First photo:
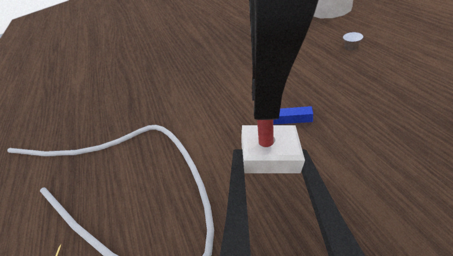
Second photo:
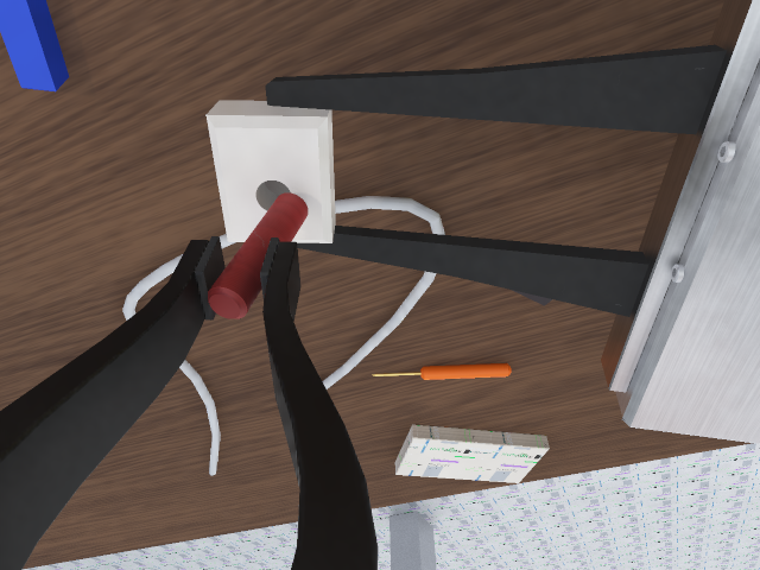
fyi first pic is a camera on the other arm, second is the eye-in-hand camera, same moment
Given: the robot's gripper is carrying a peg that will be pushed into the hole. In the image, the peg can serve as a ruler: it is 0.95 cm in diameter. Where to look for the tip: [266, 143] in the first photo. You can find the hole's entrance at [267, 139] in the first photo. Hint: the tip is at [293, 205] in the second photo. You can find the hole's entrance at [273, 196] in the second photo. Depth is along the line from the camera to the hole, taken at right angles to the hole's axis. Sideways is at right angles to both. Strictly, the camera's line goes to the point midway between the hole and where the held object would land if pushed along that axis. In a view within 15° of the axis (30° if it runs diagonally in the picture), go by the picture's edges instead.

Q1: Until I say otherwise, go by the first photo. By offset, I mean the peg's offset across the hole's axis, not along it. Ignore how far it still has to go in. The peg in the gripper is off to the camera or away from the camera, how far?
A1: To the camera, 6 mm.
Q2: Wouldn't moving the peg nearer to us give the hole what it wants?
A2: No
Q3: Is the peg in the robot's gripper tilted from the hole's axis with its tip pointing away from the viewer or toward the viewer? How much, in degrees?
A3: toward, 12°
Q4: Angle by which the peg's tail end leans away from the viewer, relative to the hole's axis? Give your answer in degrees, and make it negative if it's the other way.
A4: +12
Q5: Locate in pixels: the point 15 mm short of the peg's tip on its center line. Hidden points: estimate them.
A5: [265, 123]
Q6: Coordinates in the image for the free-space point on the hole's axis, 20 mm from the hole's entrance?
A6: [271, 116]
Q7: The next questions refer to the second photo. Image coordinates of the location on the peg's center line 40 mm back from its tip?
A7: [227, 302]
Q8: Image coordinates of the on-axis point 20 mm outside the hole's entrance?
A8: [260, 232]
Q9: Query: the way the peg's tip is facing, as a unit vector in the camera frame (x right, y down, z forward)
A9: [0.24, -0.64, 0.73]
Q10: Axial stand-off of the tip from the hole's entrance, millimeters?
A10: 2 mm
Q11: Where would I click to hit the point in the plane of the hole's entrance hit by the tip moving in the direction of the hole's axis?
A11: [294, 203]
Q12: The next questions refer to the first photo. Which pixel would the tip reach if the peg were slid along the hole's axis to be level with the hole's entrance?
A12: [265, 145]
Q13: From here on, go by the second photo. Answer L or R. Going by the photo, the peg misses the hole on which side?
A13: R
